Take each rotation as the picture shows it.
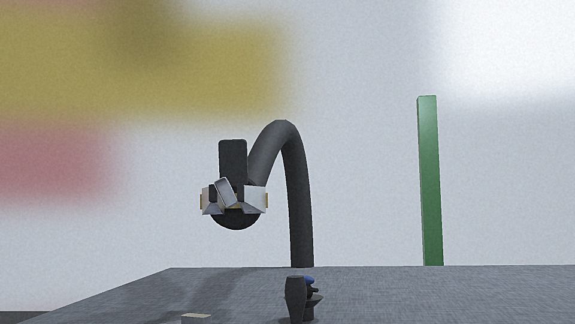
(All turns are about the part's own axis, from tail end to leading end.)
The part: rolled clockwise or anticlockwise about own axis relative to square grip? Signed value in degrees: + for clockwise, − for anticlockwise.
-26
